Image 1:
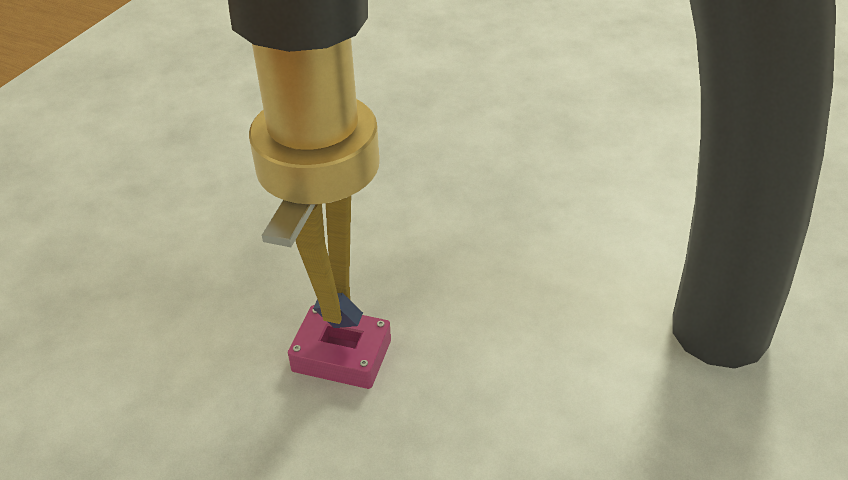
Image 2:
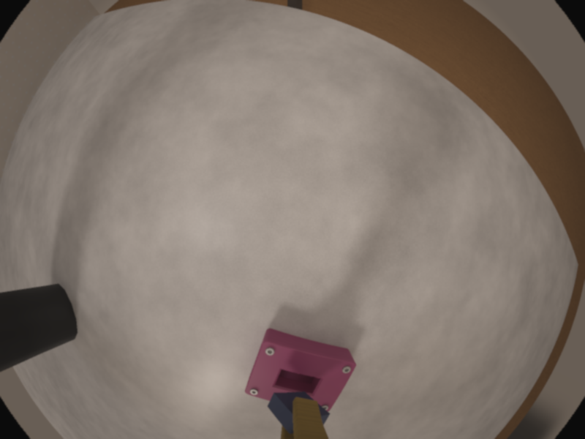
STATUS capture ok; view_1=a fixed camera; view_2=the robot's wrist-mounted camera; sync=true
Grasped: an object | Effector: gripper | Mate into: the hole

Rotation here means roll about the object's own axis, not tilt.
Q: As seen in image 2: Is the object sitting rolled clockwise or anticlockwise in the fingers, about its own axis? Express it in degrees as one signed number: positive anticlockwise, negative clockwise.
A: -7
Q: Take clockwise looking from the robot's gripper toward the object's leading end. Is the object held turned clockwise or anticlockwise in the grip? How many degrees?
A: clockwise, 7 degrees
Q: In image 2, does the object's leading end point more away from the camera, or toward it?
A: away
